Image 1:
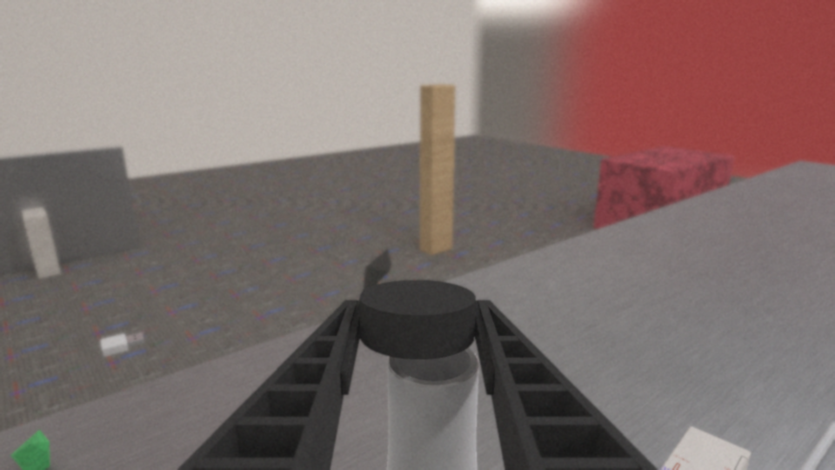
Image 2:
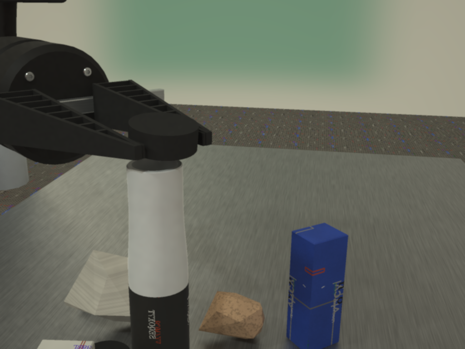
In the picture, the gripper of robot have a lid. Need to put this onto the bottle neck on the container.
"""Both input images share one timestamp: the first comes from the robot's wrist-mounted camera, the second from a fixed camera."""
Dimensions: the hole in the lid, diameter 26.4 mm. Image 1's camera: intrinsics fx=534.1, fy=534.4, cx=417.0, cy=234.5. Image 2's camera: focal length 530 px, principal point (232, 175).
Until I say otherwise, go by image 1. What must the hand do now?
Tilt the lid's rear end 8° towards the camera, pivoting on its leading end. Shift the lid 4 mm right. Then slide it straight on.
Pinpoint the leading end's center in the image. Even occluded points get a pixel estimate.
(417, 336)
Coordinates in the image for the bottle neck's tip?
(433, 359)
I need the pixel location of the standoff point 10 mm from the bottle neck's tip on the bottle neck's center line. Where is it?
(433, 326)
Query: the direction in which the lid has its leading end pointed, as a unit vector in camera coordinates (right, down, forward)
[-0.01, 0.98, 0.19]
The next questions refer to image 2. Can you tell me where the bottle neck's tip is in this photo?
(154, 163)
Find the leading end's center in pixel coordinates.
(162, 147)
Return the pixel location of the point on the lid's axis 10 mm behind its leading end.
(163, 126)
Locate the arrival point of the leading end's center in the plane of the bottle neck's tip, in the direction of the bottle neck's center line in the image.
(163, 162)
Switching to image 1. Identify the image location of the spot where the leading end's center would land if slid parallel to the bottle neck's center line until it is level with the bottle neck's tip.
(417, 358)
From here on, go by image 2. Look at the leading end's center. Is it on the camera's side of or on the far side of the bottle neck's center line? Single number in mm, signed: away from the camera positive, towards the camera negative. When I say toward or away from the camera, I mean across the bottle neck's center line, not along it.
2
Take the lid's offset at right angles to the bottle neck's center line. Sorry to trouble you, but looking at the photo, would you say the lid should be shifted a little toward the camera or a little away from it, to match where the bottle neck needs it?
toward
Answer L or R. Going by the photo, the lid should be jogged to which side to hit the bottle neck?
L
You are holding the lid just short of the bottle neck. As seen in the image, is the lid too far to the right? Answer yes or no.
Yes
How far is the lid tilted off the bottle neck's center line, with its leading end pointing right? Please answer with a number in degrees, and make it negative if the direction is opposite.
-4
